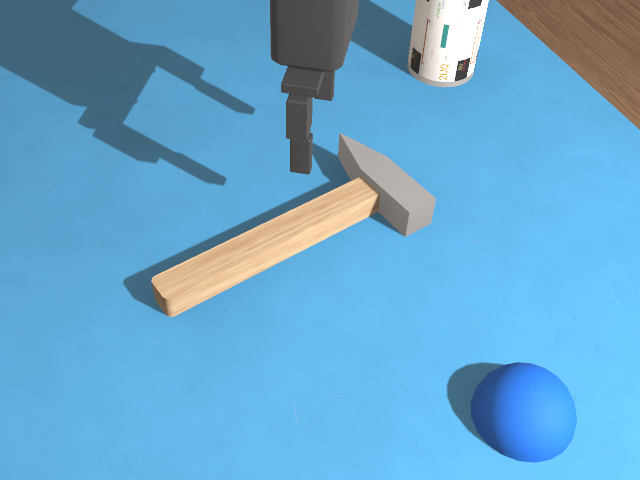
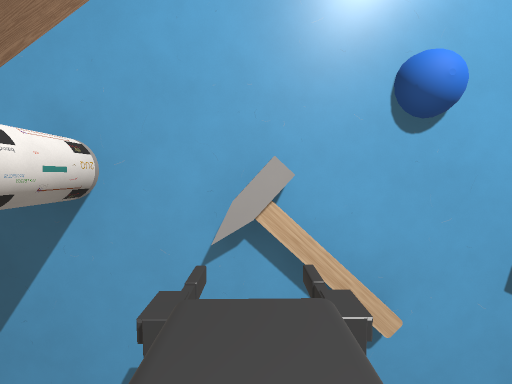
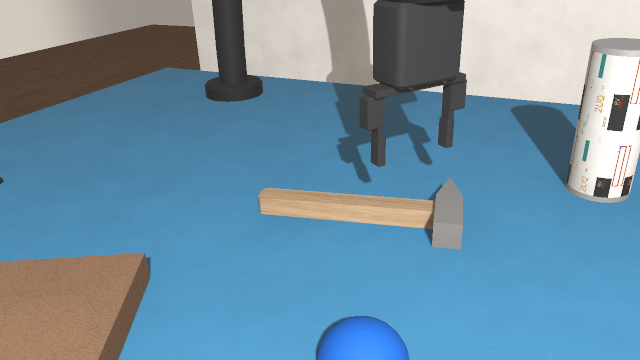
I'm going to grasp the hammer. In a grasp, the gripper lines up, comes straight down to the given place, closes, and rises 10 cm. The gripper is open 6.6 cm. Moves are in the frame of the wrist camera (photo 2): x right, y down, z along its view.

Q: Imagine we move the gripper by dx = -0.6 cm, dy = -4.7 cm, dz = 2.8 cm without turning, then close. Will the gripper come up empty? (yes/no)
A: no

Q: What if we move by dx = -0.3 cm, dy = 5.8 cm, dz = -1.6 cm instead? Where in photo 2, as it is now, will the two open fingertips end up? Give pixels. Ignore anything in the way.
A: (196, 376) and (302, 375)

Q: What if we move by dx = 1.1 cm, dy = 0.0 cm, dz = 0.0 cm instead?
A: (222, 274) and (318, 273)

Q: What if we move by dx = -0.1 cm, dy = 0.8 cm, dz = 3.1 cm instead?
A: (213, 270) and (293, 269)

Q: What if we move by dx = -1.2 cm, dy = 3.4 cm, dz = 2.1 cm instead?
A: (197, 308) and (282, 307)
